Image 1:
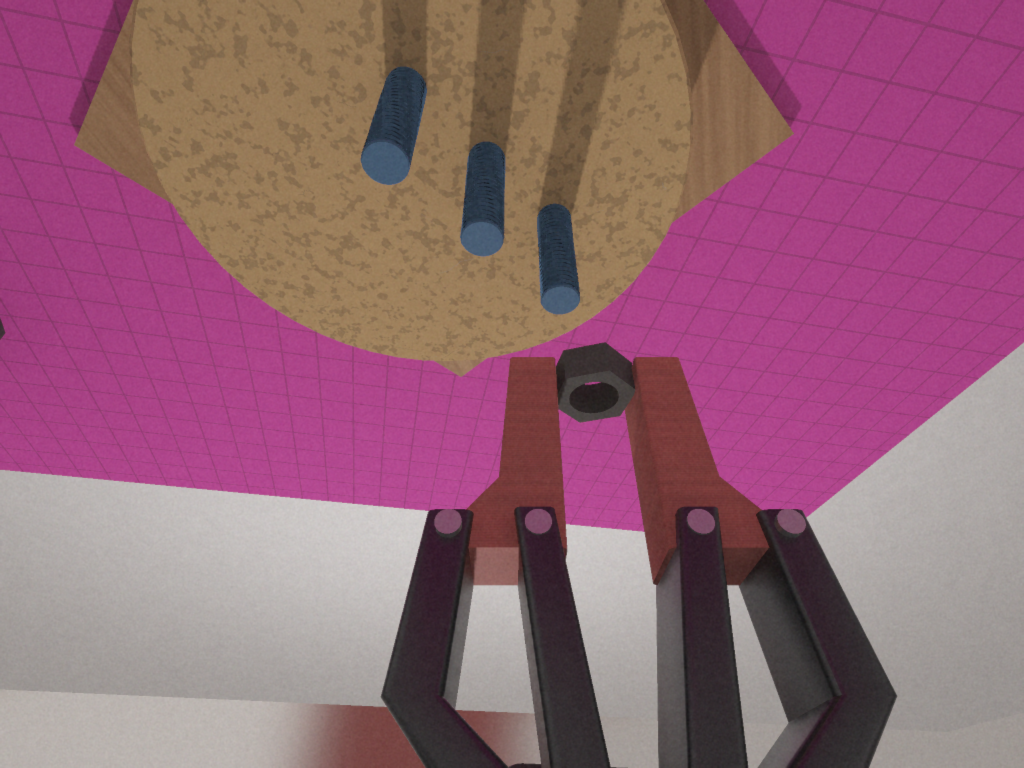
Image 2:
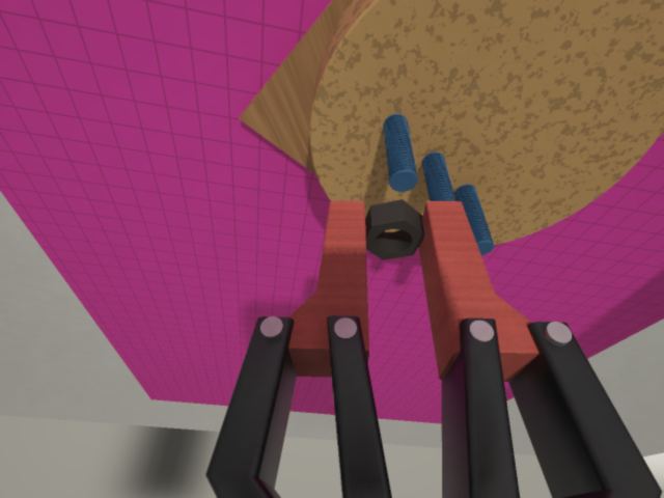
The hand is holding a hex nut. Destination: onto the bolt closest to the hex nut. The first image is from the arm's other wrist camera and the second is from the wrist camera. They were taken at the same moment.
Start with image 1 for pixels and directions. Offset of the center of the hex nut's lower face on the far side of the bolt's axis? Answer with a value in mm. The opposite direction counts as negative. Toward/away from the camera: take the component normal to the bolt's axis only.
3.2

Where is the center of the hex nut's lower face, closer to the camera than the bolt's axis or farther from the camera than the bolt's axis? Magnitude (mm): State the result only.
Farther, 3.2 mm

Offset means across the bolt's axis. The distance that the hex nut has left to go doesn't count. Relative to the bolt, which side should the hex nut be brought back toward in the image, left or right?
Left

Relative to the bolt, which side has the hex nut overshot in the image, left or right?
Right
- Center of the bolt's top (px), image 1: [560, 300]
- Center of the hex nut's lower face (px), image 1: [590, 369]
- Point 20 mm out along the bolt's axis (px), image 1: [565, 360]
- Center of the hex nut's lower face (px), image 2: [391, 220]
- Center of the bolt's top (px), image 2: [403, 182]
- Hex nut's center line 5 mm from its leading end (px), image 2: [392, 232]
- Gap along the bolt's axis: 20.4 mm
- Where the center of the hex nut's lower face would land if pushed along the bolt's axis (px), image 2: [387, 176]
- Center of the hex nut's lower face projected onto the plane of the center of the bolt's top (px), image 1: [583, 308]

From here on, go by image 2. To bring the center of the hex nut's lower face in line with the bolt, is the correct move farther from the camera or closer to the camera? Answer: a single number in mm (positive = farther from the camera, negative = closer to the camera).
3.5

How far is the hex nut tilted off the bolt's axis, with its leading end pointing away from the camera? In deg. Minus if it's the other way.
0

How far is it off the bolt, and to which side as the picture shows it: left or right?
5.2 mm to the left
